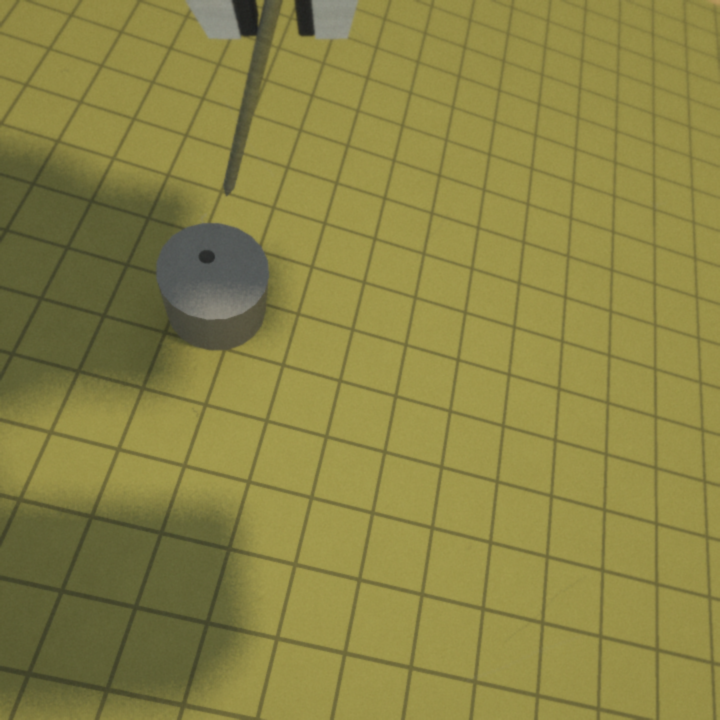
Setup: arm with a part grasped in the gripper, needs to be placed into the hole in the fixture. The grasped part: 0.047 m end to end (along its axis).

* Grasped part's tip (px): (226, 195)
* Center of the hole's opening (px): (206, 256)
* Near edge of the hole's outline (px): (207, 263)
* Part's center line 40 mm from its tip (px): (270, 10)
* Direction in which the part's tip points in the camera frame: [-0.36, 0.30, 0.88]
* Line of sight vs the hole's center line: 31°
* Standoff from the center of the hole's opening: 25.3 mm
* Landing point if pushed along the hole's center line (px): (229, 264)

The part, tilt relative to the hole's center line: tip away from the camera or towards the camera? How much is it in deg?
Away, 4°

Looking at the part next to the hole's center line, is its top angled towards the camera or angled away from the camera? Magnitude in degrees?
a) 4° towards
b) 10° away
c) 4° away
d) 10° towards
a

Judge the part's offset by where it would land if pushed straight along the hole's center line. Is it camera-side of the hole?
Yes.

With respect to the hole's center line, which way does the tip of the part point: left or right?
Left

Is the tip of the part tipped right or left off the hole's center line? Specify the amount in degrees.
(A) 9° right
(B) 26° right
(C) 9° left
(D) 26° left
C
